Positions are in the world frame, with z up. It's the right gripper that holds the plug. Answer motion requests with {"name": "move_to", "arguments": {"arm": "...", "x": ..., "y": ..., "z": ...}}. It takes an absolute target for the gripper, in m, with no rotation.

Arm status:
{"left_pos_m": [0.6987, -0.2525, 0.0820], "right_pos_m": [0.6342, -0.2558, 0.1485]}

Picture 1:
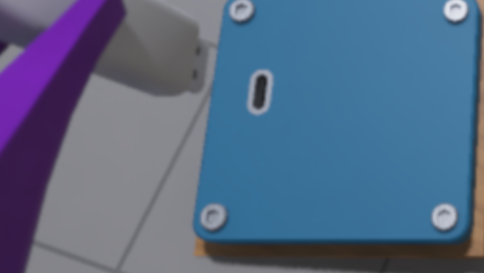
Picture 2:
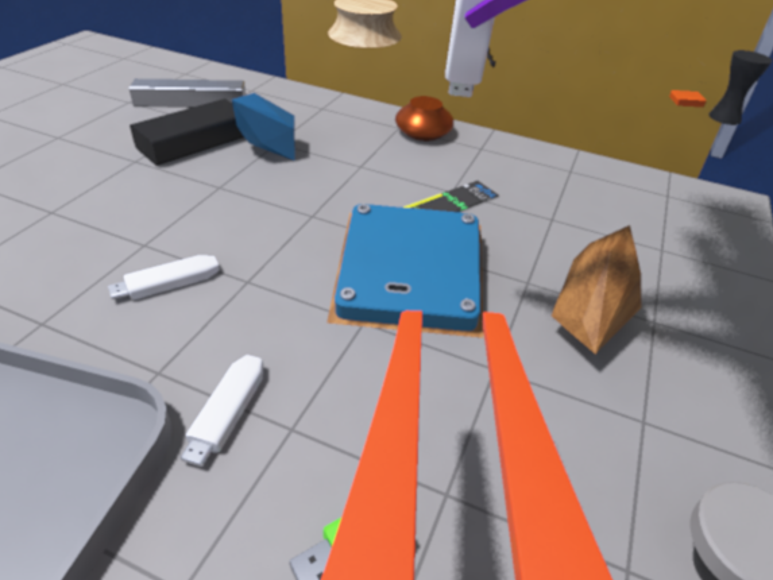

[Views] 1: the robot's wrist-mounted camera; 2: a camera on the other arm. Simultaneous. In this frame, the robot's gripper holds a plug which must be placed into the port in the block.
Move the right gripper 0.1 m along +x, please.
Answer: {"name": "move_to", "arguments": {"arm": "right", "x": 0.7342, "y": -0.2558, "z": 0.1485}}
